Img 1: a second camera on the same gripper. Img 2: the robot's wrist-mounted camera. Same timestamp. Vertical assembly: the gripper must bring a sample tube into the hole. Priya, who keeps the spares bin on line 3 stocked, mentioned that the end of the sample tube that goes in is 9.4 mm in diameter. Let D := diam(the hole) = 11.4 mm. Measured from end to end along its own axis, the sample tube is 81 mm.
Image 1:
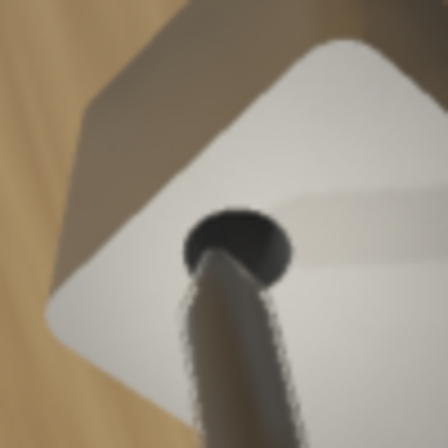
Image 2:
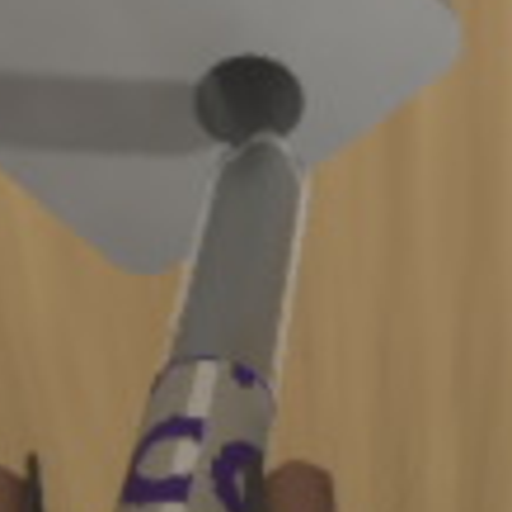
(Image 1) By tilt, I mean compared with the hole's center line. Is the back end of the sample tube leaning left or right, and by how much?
Right, 7°
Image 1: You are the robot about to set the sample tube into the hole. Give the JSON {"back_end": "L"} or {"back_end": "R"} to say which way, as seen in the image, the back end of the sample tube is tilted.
{"back_end": "R"}
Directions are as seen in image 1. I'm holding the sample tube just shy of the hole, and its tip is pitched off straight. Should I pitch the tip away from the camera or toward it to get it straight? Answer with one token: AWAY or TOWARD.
AWAY
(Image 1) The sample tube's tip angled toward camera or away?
toward
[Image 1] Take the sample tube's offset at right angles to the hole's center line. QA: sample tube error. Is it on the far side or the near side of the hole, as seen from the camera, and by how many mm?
Near side, 2.1 mm
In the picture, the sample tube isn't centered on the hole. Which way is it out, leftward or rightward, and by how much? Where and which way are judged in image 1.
Leftward, 2.2 mm
